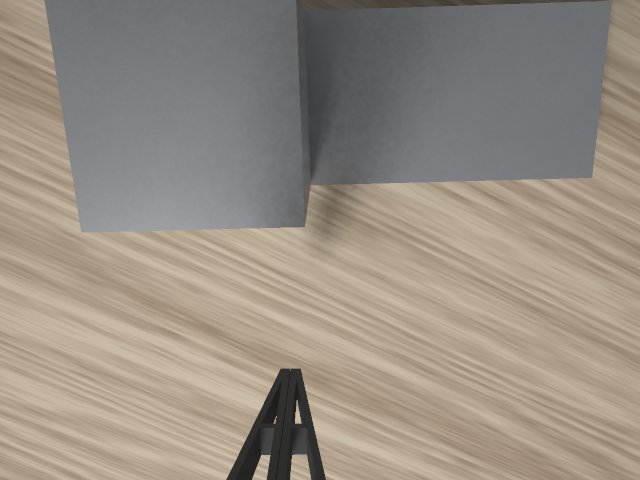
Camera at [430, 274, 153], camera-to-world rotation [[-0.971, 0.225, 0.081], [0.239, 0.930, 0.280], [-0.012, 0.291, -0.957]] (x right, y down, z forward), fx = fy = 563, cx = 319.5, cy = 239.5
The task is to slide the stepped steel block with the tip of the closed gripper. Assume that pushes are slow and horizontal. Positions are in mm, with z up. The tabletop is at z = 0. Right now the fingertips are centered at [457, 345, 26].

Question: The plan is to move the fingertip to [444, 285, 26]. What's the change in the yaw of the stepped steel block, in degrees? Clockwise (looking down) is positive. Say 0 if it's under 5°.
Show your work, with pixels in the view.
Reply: The push goes from [290, 377] to [277, 136].
In the view, it goes mostly up.
The center of mass is at [279, 104].
The push's line passes through the center of mass.
Pushing up, through the center of mass, slides it with almost no turn.
Answer: 0

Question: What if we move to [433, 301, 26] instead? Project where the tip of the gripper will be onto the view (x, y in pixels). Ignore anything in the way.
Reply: [341, 192]
